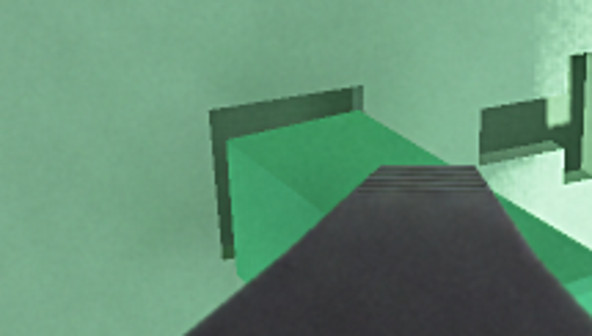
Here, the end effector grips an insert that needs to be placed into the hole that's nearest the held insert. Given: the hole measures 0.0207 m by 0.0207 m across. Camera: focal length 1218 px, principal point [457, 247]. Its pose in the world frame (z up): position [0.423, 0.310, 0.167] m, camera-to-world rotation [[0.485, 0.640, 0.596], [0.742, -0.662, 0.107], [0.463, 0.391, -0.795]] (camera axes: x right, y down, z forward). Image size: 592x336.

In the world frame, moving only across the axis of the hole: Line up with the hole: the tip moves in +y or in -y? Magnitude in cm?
+y, 0.15 cm
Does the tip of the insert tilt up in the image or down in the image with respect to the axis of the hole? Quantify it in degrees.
Up, 2°
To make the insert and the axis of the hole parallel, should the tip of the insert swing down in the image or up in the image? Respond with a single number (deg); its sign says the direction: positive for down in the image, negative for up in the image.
2
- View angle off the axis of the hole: 29°
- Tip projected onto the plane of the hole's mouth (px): [278, 174]
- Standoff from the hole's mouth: 0.56 cm
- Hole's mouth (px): [292, 173]
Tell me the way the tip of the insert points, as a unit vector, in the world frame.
[-0.09, -0.09, -0.99]
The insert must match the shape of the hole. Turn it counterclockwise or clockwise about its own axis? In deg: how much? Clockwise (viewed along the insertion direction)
0°
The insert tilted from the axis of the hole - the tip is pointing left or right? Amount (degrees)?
Left, 7°
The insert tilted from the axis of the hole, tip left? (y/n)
Yes
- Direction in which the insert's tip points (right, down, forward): [-0.57, -0.39, 0.72]
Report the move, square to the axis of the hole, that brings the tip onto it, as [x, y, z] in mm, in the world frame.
[1.2, 1.5, 0.0]
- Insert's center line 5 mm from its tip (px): [313, 203]
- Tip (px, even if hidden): [294, 189]
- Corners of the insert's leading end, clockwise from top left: [230, 143], [348, 116], [351, 231], [239, 262]
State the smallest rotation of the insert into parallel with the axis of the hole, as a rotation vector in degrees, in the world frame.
[5, -5, 0]
